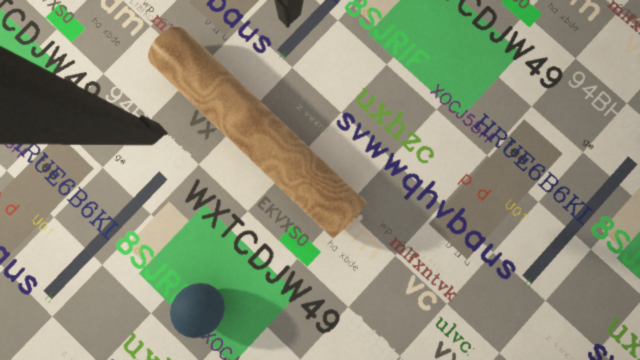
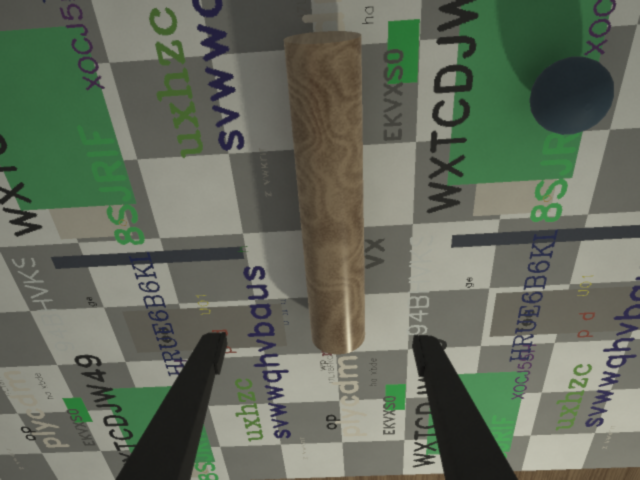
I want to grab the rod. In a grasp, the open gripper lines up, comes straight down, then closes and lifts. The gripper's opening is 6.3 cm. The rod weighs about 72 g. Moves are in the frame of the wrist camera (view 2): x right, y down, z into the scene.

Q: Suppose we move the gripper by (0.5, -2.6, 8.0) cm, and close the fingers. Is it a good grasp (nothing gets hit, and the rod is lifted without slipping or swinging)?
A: Yes.

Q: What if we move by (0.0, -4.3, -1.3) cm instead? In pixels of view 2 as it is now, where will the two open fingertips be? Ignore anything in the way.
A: (218, 209) and (420, 211)

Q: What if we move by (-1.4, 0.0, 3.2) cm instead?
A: (208, 322) and (363, 324)
